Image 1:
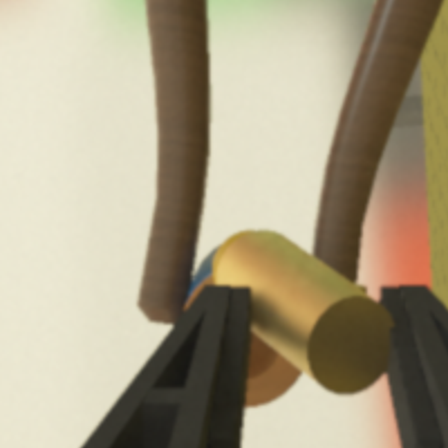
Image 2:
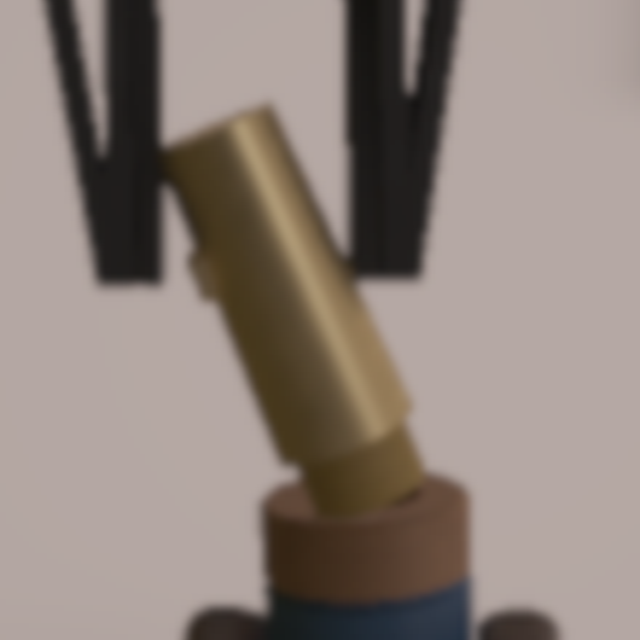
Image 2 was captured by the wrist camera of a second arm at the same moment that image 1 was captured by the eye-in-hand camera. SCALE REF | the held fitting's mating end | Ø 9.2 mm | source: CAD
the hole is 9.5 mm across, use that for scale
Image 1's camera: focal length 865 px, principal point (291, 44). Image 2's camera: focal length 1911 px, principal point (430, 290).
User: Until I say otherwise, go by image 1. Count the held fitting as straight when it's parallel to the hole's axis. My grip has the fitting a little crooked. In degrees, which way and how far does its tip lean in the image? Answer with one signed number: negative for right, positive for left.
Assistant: 20°

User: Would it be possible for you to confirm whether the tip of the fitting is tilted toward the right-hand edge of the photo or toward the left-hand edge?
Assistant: It is tilted toward the left-hand edge.

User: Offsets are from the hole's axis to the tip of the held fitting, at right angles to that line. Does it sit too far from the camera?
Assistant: No.
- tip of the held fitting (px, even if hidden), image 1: (245, 264)
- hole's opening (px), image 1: (244, 343)
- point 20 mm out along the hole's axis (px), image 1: (240, 409)
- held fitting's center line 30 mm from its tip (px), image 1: (349, 343)
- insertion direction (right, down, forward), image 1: [-0.03, -0.01, 1.00]
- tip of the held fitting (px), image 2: (372, 494)
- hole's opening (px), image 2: (364, 494)
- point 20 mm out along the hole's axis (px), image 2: (354, 255)
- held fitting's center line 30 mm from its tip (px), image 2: (216, 134)
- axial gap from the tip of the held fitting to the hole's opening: 0.0031 m
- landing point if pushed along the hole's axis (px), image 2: (374, 533)
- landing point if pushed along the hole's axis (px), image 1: (246, 258)

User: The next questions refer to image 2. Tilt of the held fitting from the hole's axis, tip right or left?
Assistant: right

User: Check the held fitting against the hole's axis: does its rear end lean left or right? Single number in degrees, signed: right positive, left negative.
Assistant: -20

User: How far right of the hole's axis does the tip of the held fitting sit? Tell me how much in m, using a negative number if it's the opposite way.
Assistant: 0.0007
